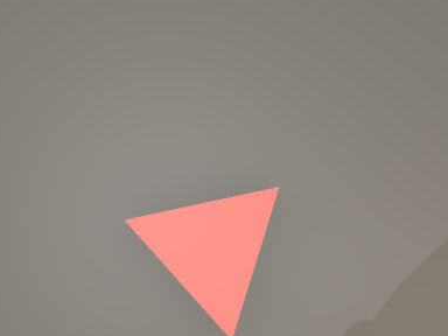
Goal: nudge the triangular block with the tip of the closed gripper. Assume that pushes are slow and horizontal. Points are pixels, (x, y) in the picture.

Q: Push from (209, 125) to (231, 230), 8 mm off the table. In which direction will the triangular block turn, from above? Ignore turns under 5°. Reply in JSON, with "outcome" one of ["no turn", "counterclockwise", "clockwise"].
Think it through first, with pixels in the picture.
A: In the picture, it goes mostly down.
The center of mass is at (211, 248).
The push's line passes right of the center of mass.
Pushing down, right of the center of mass, turns it clockwise.
Answer: {"outcome": "clockwise"}
